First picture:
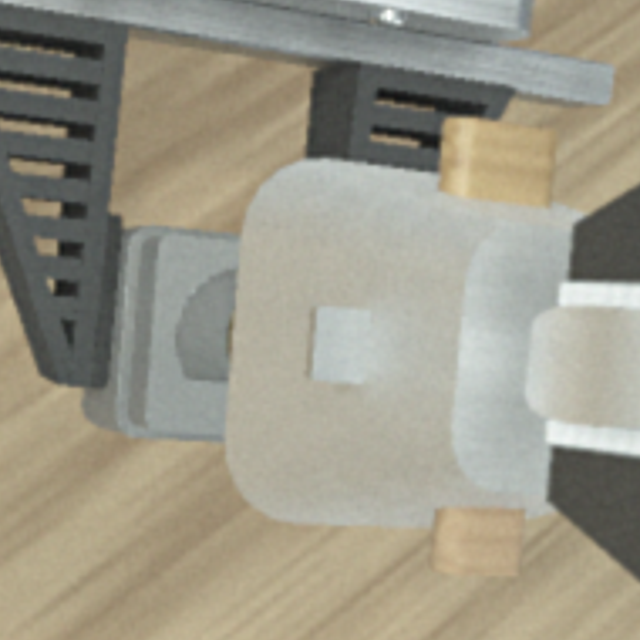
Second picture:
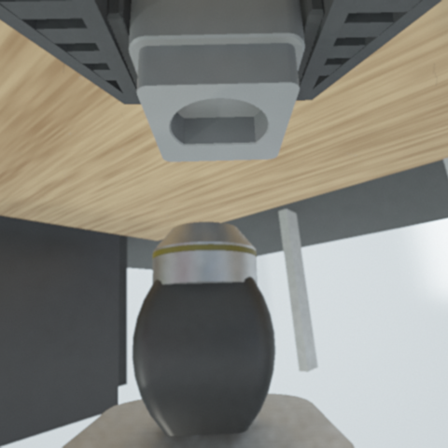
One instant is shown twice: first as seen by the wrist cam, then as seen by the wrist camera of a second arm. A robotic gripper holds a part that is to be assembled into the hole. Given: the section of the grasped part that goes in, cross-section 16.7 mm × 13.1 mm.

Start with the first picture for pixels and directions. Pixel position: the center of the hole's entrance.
(243, 339)
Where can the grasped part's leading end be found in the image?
(282, 340)
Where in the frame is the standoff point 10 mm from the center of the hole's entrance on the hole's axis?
(274, 342)
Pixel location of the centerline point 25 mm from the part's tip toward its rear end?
(381, 348)
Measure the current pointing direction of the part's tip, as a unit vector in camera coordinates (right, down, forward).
[-0.37, -0.09, 0.92]
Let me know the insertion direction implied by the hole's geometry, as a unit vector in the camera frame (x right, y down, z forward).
[-0.38, -0.09, 0.92]
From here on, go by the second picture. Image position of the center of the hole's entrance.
(219, 130)
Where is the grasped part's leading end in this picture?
(204, 230)
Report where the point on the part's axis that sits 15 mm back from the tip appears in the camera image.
(206, 324)
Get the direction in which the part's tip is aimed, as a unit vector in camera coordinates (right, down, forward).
[-0.03, -0.96, 0.27]
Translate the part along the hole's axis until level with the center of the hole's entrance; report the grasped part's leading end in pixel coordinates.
(203, 129)
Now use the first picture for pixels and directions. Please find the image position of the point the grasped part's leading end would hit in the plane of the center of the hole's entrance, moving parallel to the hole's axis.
(221, 335)
